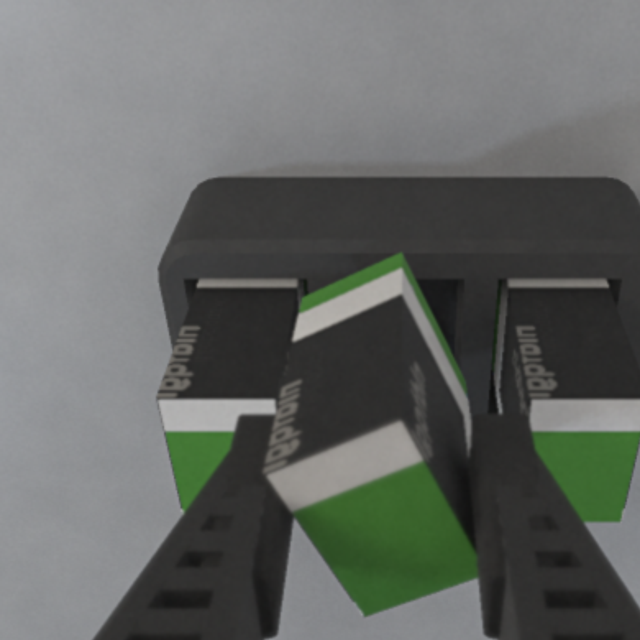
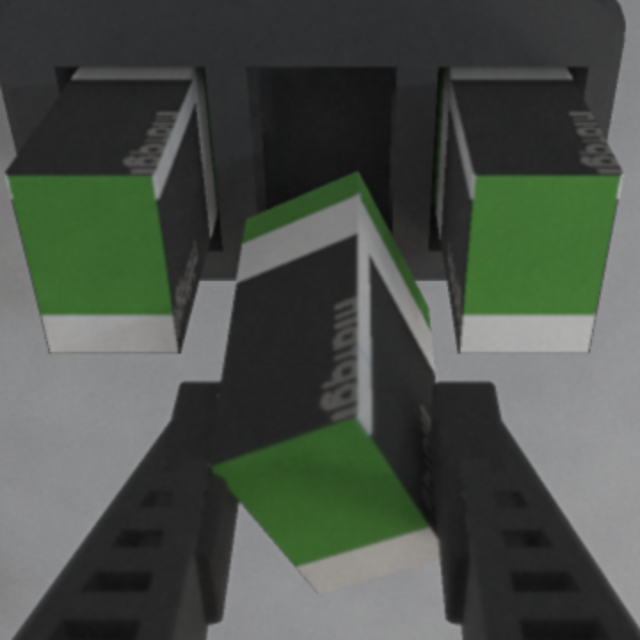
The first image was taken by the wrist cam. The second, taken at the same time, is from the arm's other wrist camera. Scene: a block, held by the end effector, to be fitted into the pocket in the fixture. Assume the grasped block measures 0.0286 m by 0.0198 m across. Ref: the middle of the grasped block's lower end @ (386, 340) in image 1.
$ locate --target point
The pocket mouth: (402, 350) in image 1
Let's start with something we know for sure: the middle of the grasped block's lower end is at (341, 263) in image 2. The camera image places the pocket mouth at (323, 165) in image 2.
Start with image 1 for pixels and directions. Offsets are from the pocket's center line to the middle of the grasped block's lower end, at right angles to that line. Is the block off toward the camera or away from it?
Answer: toward
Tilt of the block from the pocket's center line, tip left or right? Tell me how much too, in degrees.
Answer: 0°
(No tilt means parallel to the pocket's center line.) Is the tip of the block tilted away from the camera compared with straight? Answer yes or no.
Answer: yes
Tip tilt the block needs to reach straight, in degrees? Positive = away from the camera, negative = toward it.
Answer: -5°
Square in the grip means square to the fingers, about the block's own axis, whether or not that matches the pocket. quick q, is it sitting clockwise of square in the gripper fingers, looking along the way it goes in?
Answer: no
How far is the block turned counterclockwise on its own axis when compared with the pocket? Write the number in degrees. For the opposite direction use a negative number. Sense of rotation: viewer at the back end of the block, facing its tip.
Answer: +25
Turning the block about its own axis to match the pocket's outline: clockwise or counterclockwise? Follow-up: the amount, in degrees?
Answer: Clockwise, 25°
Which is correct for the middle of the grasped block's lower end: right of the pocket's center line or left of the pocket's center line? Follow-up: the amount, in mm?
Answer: Left, 3 mm
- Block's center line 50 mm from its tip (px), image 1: (382, 505)
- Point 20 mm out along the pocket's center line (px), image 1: (402, 408)
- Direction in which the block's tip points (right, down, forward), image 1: [0.00, -0.57, 0.82]
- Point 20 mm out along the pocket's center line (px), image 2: (320, 217)
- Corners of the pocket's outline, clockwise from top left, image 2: (246, 66), (397, 66), (391, 251), (259, 251)
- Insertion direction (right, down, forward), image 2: [0.00, -0.63, 0.78]
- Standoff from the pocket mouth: 14 mm
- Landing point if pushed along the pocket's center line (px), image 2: (342, 225)
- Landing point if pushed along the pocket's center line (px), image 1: (387, 302)
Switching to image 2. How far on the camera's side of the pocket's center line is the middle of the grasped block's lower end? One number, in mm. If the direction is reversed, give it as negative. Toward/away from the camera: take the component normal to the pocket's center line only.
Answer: -11
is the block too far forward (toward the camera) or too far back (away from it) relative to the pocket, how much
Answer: too far back, 11 mm
